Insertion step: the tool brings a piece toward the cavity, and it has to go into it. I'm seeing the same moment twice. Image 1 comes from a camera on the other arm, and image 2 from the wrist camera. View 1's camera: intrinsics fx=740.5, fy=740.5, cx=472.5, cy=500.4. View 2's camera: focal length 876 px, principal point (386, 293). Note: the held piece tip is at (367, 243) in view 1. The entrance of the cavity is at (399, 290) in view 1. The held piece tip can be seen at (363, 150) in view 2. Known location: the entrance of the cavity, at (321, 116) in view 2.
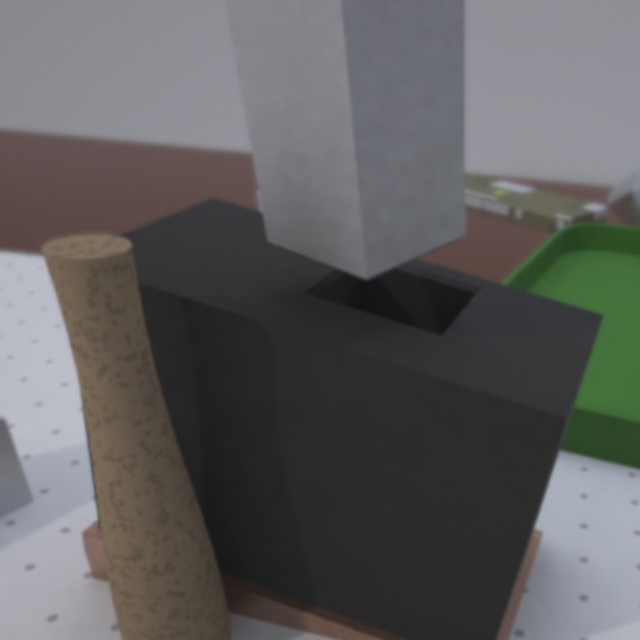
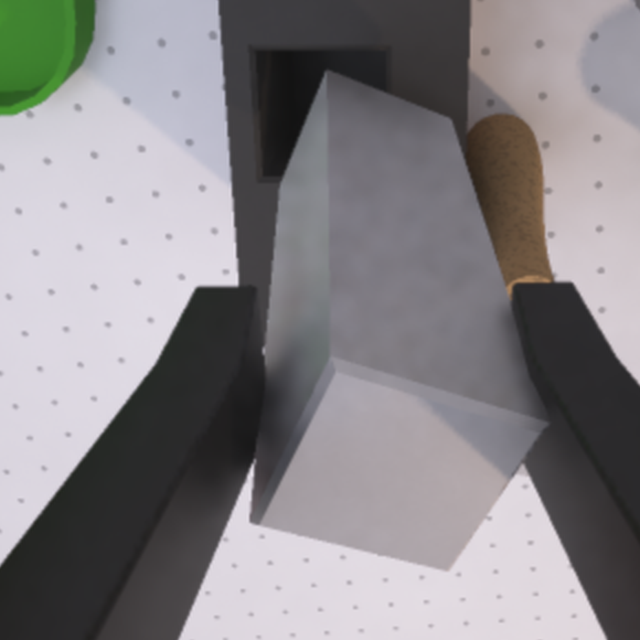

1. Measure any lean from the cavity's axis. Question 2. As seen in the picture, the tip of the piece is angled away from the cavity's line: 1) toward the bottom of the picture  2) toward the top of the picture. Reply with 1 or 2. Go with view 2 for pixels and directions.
2
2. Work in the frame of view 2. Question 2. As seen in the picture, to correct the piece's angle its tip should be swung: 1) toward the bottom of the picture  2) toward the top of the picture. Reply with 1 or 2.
1
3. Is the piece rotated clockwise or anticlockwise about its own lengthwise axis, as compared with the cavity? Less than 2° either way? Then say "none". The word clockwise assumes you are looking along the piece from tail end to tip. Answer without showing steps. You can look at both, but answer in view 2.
Clockwise
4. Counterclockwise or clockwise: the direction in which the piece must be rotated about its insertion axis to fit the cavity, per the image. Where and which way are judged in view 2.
counterclockwise
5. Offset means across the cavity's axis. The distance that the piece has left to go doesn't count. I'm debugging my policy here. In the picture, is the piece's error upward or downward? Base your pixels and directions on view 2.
Downward
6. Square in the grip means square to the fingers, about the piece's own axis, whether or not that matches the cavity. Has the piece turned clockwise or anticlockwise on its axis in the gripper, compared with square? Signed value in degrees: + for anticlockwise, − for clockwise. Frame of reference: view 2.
-24
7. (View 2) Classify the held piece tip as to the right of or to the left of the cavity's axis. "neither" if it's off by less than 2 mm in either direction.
Right
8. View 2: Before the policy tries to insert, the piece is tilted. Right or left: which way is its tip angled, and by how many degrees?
Left, 6 degrees
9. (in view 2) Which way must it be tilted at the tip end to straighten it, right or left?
right
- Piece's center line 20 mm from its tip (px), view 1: (357, 124)
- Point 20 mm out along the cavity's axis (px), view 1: (413, 188)
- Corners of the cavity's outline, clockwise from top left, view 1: (310, 292), (363, 254), (477, 288), (441, 332)
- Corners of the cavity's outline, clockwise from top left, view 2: (254, 50), (385, 51), (385, 179), (261, 178)
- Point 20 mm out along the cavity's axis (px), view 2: (310, 139)
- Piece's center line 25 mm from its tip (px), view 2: (369, 210)
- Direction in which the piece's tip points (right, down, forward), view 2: [-0.06, -0.54, 0.84]
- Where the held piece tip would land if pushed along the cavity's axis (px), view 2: (367, 138)
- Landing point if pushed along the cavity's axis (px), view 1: (361, 299)
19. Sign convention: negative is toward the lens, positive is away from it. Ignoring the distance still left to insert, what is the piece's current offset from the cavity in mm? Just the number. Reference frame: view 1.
-7
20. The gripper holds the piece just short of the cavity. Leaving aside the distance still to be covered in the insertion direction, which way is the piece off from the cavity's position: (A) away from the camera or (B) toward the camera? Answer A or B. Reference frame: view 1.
B
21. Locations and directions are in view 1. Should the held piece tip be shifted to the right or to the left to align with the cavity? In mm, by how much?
7 mm right
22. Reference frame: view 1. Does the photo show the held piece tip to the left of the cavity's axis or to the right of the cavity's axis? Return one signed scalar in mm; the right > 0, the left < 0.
-7
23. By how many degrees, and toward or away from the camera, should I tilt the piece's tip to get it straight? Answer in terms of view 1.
2 degrees, toward the camera.
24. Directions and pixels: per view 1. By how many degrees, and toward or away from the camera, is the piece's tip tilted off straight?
2 degrees, away from the camera.
